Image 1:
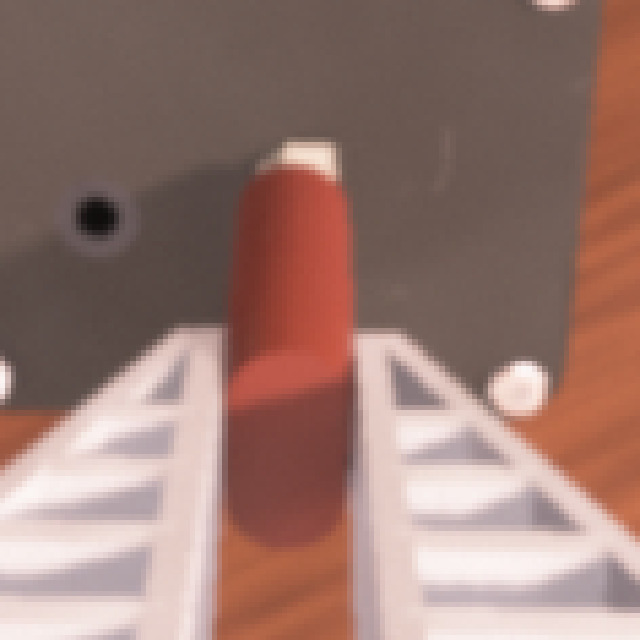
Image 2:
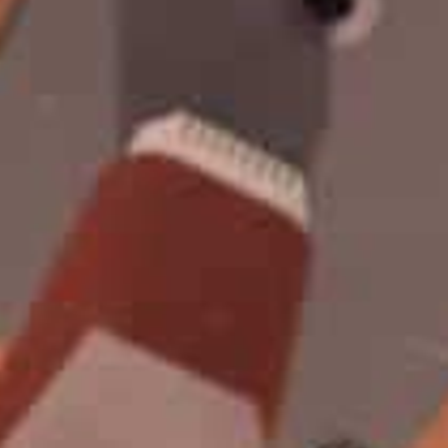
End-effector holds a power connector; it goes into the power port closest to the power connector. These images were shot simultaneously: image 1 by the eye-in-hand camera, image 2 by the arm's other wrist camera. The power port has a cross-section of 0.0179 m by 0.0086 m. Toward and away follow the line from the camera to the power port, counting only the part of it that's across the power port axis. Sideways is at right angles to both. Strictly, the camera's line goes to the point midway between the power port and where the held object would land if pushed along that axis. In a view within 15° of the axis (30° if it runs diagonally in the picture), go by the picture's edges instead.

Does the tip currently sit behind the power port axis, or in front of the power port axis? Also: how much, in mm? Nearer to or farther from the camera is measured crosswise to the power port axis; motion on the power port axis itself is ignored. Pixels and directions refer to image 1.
0.0 mm

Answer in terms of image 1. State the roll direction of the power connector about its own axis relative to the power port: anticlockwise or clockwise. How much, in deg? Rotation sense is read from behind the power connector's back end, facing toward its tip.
0.0°

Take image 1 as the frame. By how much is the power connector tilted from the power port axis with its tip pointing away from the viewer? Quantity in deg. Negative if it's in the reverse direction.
-0.2

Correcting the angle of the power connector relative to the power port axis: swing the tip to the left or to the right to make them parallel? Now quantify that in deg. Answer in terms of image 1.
left, 0.2°
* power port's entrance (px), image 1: (292, 221)
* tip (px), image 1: (292, 222)
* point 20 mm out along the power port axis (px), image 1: (291, 302)
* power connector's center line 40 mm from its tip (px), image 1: (287, 405)
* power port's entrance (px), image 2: (223, 173)
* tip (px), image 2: (223, 173)
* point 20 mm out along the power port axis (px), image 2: (177, 305)
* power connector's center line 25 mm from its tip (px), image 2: (161, 346)
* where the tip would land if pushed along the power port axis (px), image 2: (223, 172)
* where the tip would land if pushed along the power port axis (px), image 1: (292, 221)
